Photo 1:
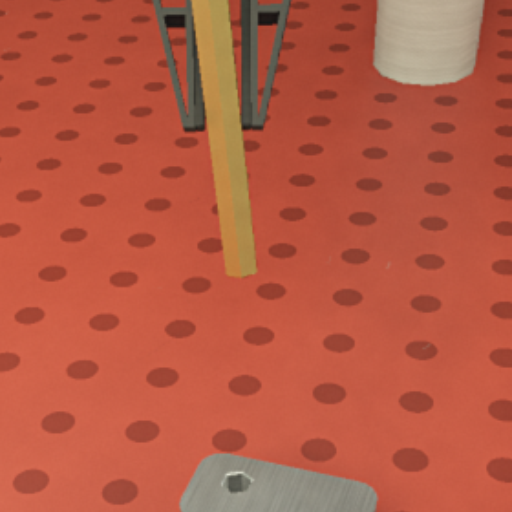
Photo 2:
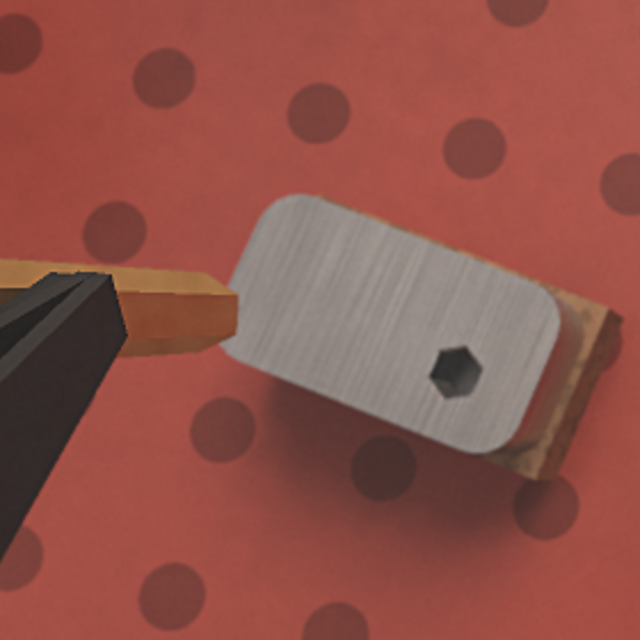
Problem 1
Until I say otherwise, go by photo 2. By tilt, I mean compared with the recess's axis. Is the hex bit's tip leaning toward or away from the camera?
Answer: It's leaning away from the camera.
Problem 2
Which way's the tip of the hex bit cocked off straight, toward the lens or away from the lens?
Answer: Away
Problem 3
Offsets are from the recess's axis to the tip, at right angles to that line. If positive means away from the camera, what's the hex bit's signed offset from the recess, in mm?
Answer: +2.2 mm
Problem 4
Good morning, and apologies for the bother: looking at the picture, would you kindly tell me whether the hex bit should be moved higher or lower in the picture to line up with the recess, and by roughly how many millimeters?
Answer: Higher, by 0.8 mm
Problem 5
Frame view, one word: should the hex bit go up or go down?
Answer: up
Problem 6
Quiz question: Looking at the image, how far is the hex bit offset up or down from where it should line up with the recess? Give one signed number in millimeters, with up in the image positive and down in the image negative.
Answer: -0.8 mm
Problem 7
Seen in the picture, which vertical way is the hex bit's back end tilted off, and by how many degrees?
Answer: Down, 7°
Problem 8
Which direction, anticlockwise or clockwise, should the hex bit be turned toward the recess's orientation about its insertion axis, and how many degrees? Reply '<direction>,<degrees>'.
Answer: clockwise,18
